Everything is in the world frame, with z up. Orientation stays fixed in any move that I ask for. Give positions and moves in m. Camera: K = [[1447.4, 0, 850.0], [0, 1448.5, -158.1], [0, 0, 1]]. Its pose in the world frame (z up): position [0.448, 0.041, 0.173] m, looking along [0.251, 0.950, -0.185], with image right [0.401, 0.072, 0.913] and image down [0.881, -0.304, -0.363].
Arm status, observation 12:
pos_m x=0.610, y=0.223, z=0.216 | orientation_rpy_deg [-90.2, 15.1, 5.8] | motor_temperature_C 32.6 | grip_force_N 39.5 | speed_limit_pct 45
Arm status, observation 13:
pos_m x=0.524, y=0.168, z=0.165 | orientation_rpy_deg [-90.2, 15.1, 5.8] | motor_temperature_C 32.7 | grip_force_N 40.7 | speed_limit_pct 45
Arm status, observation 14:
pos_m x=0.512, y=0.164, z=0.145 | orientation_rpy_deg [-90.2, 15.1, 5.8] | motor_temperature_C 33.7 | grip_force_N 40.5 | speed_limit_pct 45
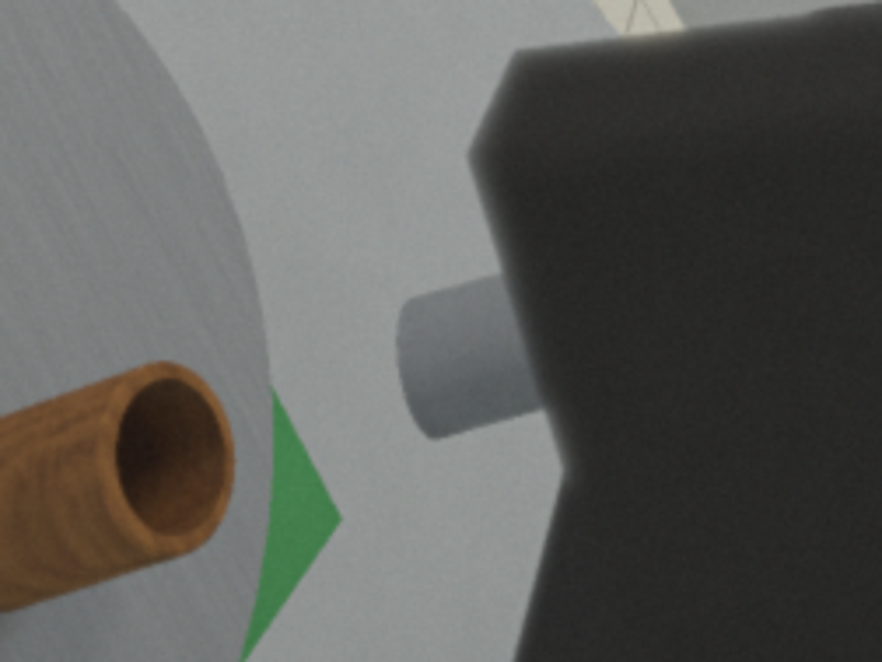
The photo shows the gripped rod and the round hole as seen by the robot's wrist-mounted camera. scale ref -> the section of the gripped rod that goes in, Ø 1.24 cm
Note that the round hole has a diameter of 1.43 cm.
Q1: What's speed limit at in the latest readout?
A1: 45%

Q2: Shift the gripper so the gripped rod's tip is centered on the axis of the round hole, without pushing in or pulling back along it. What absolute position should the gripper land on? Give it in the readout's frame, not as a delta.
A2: x=0.513, y=0.166, z=0.145
